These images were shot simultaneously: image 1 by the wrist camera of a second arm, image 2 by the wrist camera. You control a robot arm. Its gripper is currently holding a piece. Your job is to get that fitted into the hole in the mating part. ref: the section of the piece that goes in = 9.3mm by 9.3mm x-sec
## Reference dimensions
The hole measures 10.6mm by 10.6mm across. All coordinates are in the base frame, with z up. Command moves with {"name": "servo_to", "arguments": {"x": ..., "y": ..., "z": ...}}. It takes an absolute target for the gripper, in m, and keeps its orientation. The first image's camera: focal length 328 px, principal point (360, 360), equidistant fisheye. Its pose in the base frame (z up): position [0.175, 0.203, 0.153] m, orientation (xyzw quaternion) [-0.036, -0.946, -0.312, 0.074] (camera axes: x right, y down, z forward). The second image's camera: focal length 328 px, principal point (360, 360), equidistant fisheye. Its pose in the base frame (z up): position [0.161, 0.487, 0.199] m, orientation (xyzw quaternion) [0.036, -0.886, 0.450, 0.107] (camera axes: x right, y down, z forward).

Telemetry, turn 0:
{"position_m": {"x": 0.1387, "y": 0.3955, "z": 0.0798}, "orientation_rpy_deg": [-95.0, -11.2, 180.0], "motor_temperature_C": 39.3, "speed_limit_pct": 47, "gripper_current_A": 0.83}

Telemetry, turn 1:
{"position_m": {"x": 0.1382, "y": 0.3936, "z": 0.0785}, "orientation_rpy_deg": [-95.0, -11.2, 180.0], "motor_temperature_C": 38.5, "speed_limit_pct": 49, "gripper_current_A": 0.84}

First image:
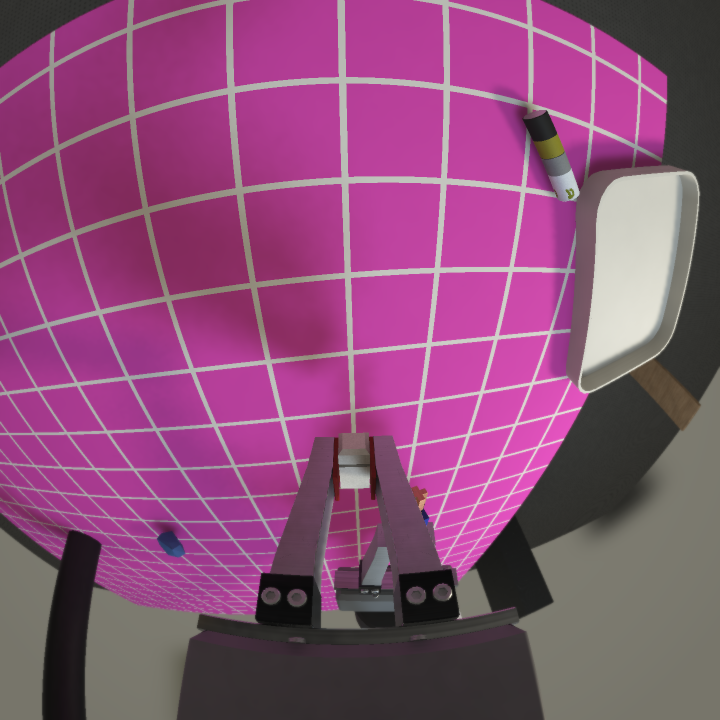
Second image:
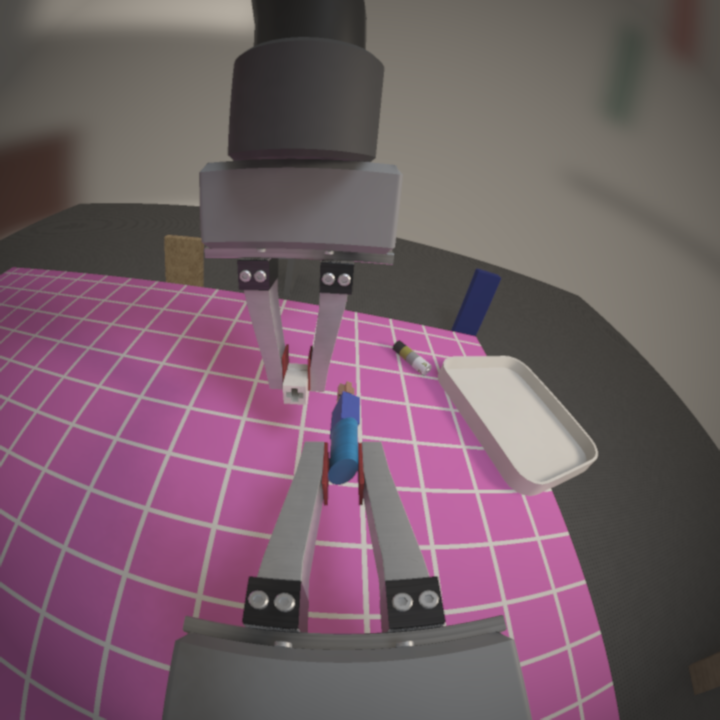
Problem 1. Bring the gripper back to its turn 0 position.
{"name": "servo_to", "arguments": {"x": 0.1387, "y": 0.3955, "z": 0.0798}}

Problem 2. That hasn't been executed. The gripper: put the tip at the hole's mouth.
{"name": "servo_to", "arguments": {"x": 0.1671, "y": 0.3916, "z": 0.0644}}
